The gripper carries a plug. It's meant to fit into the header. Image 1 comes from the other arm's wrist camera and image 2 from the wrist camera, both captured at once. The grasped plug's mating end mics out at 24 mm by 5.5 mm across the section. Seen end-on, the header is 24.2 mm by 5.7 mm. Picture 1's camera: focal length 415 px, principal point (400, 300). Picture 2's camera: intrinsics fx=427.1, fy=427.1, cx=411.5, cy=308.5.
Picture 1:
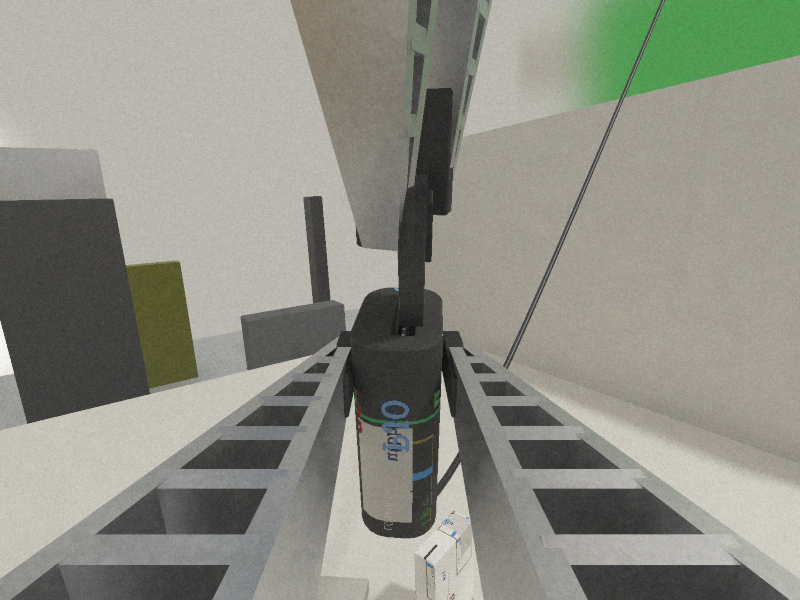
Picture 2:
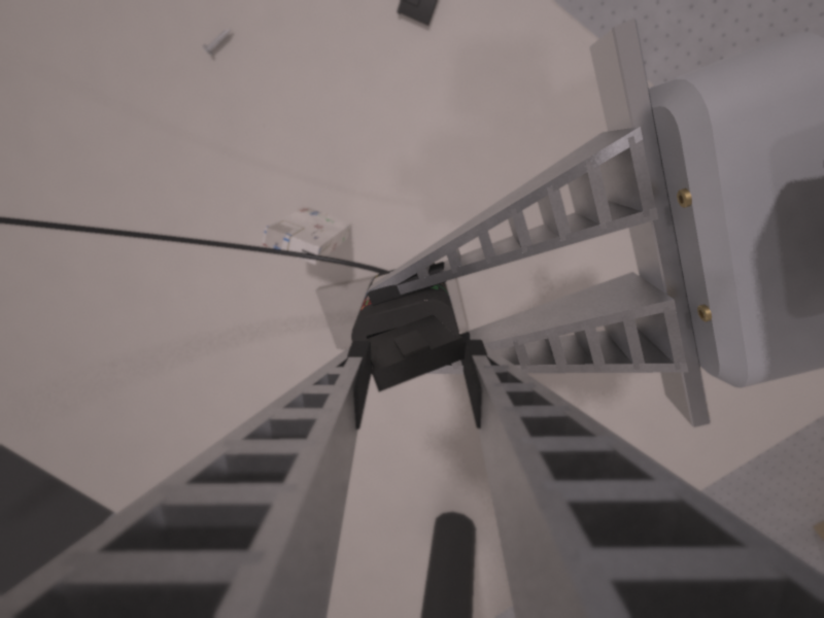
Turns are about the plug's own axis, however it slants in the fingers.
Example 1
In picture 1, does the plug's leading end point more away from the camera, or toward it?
away

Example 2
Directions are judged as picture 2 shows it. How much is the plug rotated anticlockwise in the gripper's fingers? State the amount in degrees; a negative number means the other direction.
+17

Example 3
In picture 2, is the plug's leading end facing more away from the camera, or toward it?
away

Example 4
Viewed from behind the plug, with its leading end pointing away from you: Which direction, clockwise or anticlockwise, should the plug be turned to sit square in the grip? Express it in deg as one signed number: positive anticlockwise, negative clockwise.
-17

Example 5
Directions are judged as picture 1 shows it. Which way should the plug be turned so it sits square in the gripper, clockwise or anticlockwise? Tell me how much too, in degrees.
17 degrees clockwise

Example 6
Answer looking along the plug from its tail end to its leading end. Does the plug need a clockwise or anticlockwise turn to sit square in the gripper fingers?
clockwise
